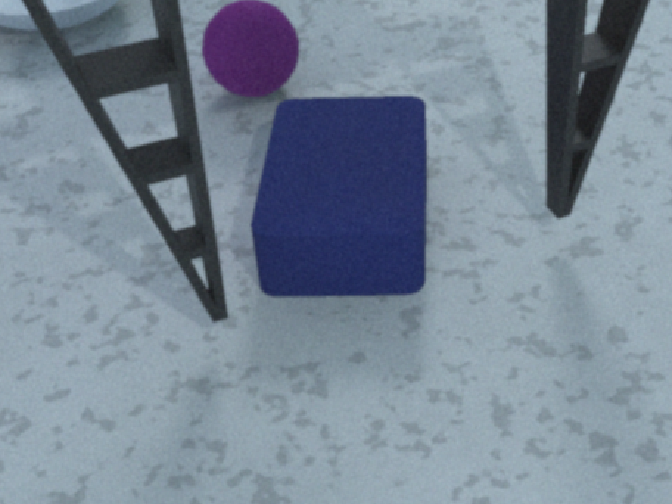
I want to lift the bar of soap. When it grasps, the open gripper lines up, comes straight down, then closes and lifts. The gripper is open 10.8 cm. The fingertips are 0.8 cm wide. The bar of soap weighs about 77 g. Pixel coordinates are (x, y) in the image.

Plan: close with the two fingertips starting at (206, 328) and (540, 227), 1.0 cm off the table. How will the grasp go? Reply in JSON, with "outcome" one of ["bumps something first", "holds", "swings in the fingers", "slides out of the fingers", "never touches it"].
{"outcome": "slides out of the fingers"}
